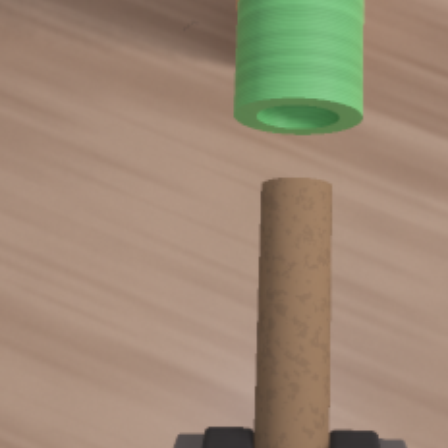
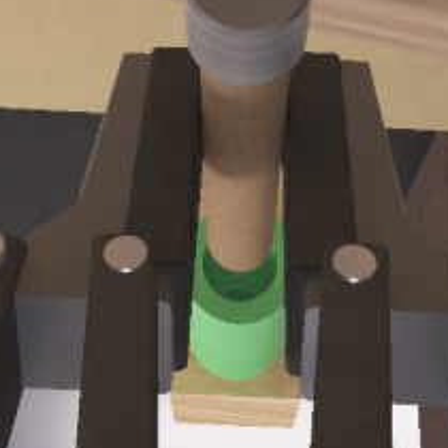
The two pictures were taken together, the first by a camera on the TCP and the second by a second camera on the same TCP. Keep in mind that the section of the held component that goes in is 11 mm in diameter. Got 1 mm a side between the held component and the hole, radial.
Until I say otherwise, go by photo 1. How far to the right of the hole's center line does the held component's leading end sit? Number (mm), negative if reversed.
+0.1

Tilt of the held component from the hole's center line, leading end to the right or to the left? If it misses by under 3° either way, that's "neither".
neither
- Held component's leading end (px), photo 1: (296, 185)
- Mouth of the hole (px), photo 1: (298, 117)
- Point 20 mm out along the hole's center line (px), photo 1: (295, 243)
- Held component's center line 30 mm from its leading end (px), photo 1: (292, 384)
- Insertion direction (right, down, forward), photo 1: [0.03, -0.97, 0.26]
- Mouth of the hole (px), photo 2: (239, 262)
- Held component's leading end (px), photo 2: (240, 237)
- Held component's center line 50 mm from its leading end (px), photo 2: (243, 117)
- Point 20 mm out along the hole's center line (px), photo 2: (241, 224)
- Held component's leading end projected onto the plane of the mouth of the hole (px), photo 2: (239, 257)
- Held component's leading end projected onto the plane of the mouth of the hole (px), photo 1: (298, 119)
